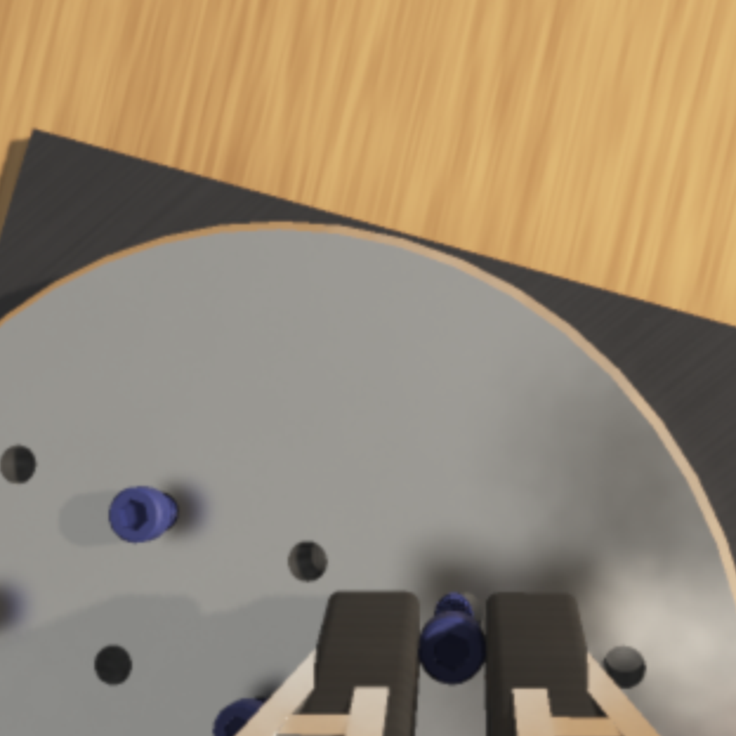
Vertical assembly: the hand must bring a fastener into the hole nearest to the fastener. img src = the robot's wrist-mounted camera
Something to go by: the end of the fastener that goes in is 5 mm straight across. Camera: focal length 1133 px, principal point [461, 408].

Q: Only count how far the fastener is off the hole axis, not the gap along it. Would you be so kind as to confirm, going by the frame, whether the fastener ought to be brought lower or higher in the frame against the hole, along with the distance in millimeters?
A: Lower, 1.5 mm
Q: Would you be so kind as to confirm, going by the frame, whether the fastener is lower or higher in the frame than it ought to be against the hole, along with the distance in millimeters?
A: Higher, 1.5 mm
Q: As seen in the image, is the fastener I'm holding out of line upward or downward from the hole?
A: upward
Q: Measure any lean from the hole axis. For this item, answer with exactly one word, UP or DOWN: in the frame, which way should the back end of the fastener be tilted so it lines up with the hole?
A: UP
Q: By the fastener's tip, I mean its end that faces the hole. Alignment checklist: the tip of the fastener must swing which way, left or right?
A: right
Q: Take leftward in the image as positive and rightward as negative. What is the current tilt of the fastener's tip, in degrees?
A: 8.3°
